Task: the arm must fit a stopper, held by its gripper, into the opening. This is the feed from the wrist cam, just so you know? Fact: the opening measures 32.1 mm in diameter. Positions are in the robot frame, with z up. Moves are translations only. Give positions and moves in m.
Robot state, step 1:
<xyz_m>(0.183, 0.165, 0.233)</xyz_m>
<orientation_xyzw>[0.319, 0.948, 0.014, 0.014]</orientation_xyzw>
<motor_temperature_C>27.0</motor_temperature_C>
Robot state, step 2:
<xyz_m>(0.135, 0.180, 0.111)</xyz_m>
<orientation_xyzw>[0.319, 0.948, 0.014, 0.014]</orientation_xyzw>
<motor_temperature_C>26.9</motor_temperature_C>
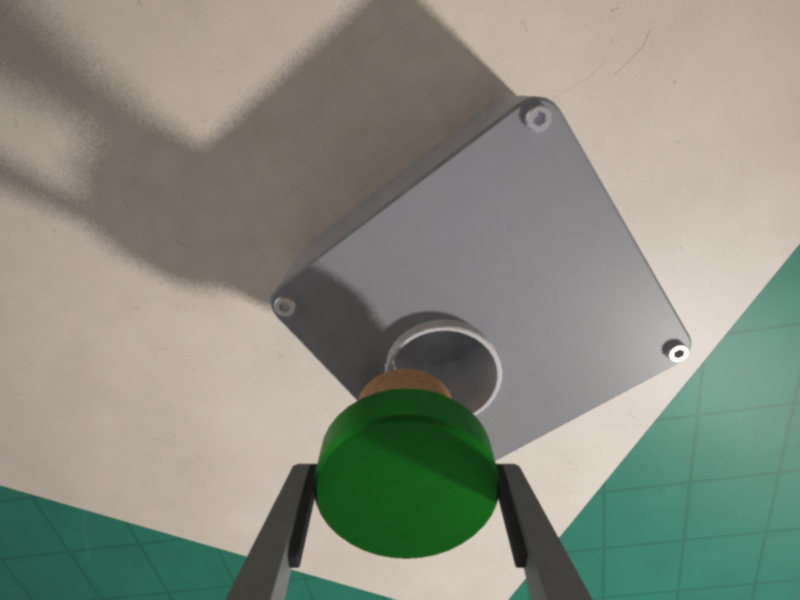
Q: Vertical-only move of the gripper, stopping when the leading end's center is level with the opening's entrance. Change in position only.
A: (0.000, 0.000, -0.002)
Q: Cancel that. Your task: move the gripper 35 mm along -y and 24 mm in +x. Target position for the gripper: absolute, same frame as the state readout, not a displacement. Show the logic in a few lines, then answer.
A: Now at (0.135, 0.180, 0.111)
Move by (0.024, -0.035, 0.000)
x: 0.135 + 0.024 = 0.159
y: 0.180 - 0.035 = 0.145
z: 0.111 + 0.000 = 0.111
Answer: (0.159, 0.145, 0.111)
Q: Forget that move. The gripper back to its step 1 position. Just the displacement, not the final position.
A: (0.048, -0.015, 0.122)
